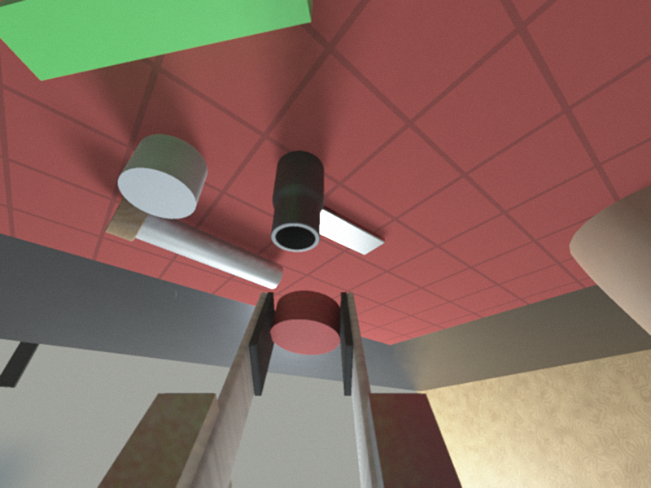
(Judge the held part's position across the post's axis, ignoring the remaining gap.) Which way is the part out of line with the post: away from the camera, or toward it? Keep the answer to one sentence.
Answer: It is out of line away from the camera.
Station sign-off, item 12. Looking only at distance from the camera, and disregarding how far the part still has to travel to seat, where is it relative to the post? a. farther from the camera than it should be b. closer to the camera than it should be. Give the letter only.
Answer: a
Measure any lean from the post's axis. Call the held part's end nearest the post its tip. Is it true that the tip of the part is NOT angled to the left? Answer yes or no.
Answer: yes
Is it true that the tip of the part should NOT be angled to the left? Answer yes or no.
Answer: no
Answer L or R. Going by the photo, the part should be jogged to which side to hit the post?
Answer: L
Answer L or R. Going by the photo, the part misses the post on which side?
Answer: R
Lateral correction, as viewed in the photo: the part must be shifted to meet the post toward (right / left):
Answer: Left
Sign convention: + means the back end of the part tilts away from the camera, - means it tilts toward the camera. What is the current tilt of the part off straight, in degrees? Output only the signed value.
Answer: -11
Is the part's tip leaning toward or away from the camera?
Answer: It's leaning away from the camera.
